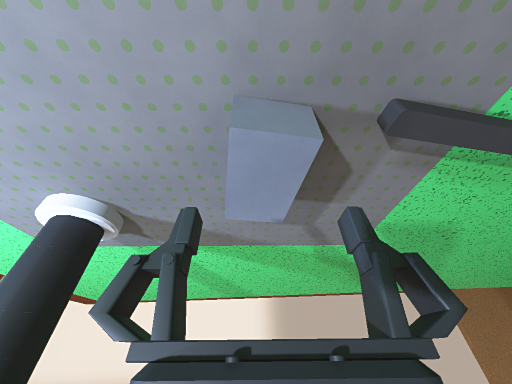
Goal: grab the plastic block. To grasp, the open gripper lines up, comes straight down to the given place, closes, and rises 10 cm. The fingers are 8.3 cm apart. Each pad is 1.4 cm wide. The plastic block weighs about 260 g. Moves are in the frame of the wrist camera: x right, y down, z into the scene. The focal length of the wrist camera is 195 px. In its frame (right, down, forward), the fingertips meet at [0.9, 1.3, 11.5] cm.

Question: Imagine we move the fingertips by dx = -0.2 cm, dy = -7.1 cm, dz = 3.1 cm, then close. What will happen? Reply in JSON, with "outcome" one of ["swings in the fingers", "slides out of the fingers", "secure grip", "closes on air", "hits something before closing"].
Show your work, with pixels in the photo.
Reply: Open fingertips: [210, 114] and [321, 114]
Their height above the table: 1.3 cm
Way in: clear.
The fingers overlap it by 3.0 cm from their tips.
Width at the pads: 6.1 cm
Once gripped, the pads press on it head-on.
Weight: about 260 g
Center of mass: [262, 170], 5.0 cm horizontally from the middle of where it's gripped
The pads can hold that.
Answer: {"outcome": "secure grip"}

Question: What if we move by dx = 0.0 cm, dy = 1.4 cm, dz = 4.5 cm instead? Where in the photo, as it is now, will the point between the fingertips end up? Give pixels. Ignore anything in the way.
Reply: [266, 225]

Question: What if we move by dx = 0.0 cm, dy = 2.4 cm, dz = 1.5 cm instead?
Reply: [269, 248]
